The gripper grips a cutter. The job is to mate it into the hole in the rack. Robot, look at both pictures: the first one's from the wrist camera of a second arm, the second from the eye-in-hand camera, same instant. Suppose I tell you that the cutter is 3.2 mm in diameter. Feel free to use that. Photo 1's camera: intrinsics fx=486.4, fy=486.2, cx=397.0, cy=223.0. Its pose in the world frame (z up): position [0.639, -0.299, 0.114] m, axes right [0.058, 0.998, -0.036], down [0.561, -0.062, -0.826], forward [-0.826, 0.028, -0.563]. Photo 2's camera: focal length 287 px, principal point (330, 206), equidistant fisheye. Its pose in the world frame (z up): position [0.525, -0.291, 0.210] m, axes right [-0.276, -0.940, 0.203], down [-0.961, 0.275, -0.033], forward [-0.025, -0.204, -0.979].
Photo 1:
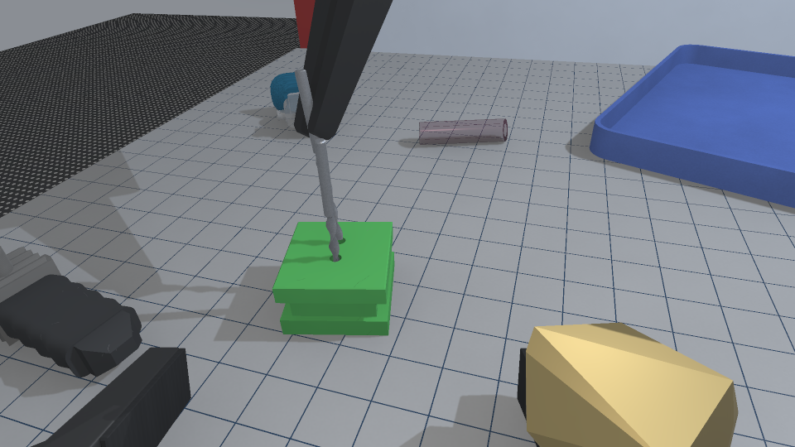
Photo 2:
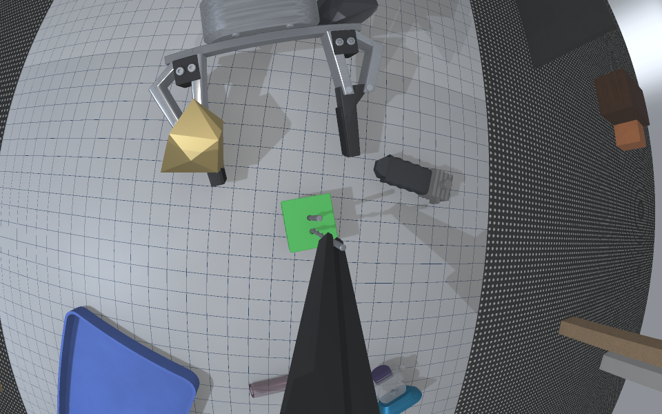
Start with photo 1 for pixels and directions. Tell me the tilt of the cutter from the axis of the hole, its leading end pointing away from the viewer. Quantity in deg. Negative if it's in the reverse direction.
-10

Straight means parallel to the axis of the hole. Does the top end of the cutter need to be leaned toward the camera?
Yes

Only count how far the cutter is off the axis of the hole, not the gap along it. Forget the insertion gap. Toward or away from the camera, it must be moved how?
Away from the camera

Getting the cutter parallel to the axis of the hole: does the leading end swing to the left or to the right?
Left

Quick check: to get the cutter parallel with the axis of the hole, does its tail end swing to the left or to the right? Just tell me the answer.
Right
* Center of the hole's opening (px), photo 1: (339, 240)
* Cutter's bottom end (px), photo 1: (338, 238)
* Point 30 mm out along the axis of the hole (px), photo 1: (329, 159)
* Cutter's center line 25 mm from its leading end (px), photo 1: (322, 166)
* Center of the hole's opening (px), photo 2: (312, 231)
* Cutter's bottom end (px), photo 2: (312, 229)
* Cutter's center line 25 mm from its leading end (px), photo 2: (324, 236)
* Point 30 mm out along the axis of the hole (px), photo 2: (319, 234)
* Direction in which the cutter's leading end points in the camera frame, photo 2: [-0.34, -0.09, 0.93]
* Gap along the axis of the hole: 1.7 mm
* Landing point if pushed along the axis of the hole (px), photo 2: (311, 229)
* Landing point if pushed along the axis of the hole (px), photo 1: (339, 242)

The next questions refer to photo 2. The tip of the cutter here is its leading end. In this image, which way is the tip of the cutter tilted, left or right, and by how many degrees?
Left, 9 degrees

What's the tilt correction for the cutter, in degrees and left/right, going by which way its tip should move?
9° right
